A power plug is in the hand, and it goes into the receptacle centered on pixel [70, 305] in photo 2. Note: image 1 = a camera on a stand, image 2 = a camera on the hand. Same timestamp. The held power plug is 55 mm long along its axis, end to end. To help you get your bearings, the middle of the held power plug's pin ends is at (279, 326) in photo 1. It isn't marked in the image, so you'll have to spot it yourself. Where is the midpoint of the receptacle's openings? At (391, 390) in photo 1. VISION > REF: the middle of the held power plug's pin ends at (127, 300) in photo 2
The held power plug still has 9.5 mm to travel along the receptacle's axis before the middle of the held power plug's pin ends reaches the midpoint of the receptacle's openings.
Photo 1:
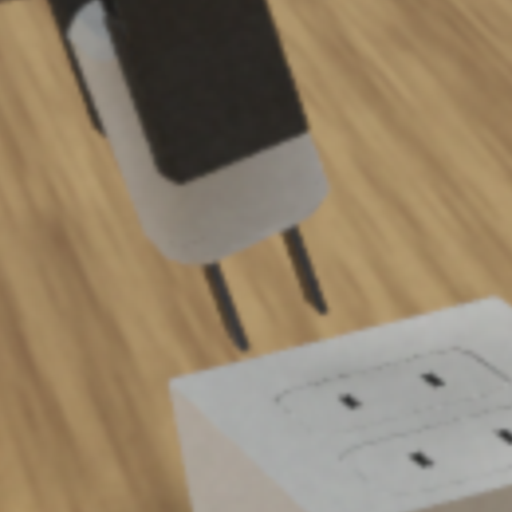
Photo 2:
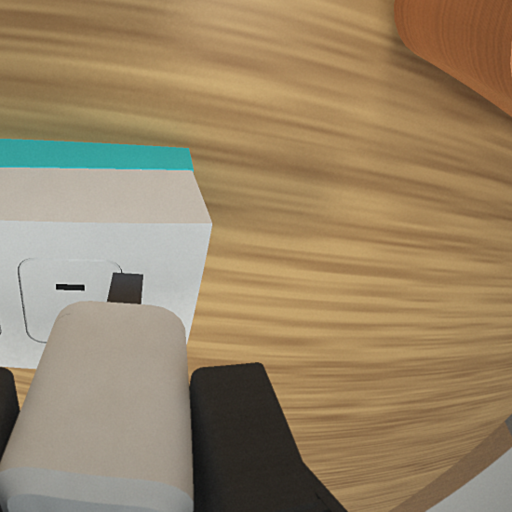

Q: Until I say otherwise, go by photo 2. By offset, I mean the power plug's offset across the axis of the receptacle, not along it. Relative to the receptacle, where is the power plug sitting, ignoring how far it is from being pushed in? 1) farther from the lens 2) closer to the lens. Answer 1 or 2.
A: 2
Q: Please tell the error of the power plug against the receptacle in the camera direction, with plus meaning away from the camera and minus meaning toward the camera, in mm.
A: -11.5 mm
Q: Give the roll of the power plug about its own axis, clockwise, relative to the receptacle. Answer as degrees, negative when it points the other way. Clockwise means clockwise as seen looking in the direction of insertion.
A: -1
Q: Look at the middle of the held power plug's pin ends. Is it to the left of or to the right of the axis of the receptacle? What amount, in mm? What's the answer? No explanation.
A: Right, 12.8 mm
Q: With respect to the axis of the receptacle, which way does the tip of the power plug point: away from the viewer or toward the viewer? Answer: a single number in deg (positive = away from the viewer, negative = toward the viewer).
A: 11
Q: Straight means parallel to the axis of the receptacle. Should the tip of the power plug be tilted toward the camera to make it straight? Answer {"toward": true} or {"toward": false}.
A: {"toward": true}
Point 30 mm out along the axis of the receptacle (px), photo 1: (357, 191)
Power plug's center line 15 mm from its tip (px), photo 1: (246, 239)
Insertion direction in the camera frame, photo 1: [0.17, 0.95, 0.27]
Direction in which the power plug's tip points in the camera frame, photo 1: [0.31, 0.85, 0.42]
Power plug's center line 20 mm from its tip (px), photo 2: (118, 362)
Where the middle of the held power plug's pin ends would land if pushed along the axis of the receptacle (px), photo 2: (125, 272)
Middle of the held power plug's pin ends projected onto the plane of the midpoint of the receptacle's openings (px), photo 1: (290, 388)
